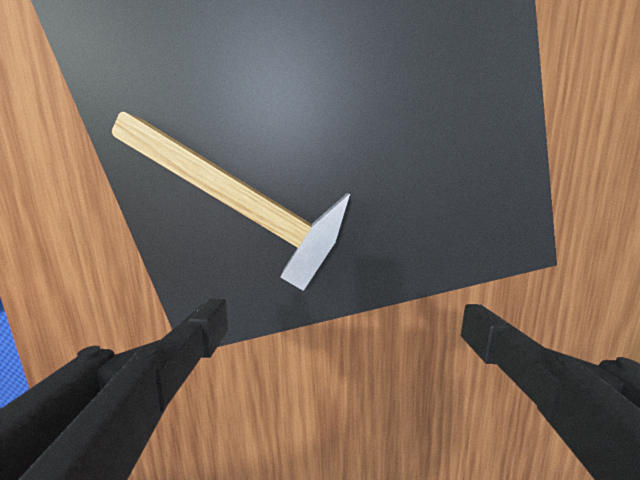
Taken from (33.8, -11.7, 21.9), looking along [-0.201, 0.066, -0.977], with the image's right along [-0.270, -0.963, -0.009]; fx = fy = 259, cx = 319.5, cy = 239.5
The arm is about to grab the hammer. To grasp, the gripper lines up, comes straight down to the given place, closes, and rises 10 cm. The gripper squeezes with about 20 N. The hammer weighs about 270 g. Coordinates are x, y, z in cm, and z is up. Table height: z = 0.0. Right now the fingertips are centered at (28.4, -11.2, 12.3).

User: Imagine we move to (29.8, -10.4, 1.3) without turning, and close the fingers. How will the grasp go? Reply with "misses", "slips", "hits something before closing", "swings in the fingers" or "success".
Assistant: success
